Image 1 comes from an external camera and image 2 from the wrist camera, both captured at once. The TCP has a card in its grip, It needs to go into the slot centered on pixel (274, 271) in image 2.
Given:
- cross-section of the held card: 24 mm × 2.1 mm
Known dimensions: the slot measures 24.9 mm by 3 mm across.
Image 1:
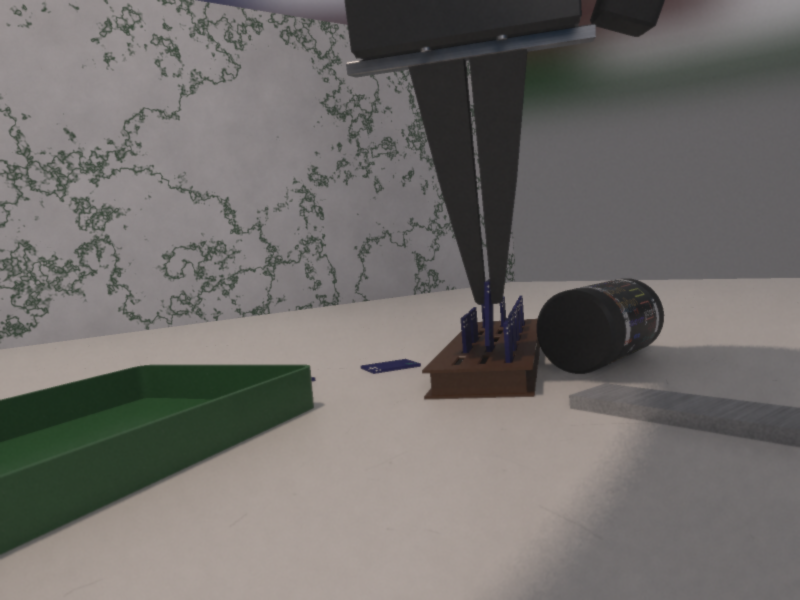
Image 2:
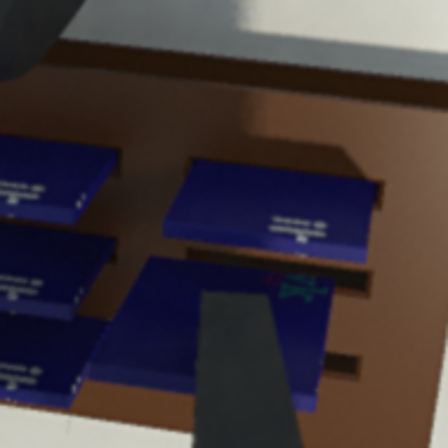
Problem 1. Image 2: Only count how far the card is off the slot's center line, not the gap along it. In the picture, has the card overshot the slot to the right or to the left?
It has overshot to the left.
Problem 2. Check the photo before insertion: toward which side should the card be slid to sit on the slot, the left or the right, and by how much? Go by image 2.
The right, 4 mm
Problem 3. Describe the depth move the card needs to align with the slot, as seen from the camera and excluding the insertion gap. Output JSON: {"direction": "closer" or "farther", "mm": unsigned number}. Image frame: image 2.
{"direction": "farther", "mm": 2}
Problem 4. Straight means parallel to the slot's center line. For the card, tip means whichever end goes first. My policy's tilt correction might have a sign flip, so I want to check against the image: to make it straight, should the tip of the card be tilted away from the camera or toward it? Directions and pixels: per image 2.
The tip should be tilted toward the camera.
